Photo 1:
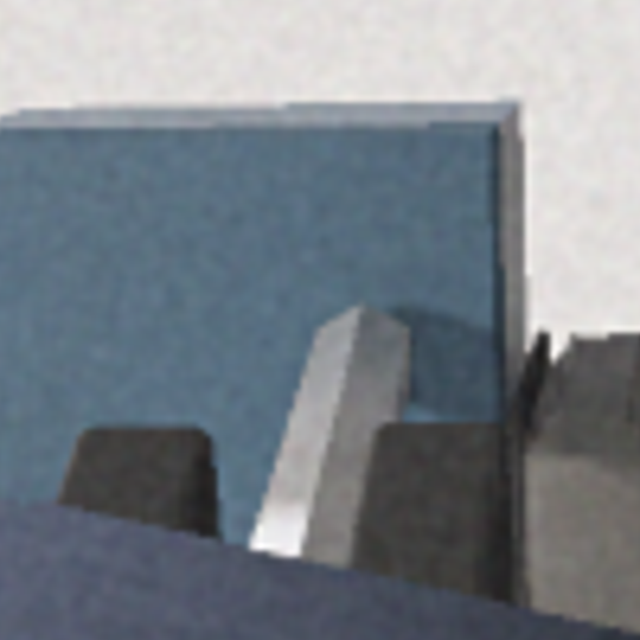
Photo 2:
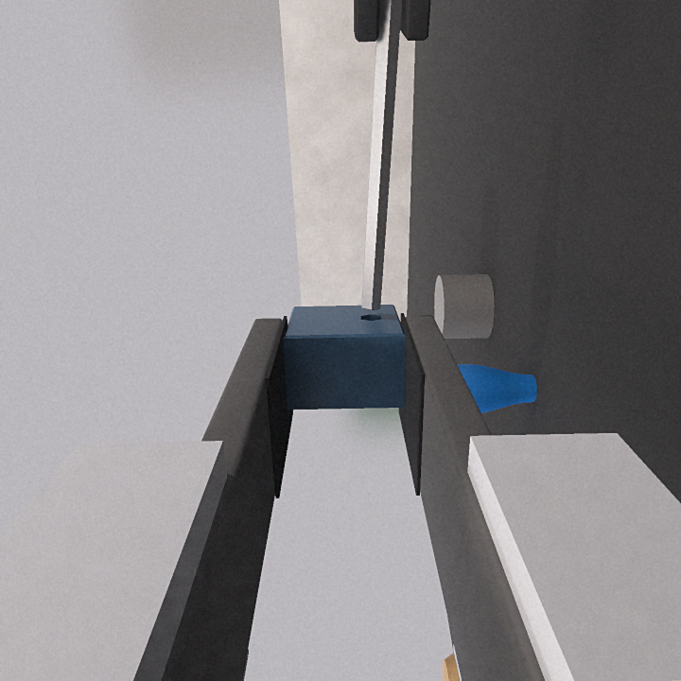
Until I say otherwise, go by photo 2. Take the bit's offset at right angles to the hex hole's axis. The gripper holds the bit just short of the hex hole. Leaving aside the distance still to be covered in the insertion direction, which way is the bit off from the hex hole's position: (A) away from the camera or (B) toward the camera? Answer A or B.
A
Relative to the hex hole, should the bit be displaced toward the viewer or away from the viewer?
Toward the viewer
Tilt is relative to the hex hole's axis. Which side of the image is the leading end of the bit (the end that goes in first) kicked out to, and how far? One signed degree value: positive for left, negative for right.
3.6°
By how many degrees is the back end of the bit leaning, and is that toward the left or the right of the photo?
3.6°, toward the right.
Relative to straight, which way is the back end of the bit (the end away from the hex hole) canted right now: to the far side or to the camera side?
Camera side
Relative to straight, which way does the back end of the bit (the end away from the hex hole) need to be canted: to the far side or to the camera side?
Far side
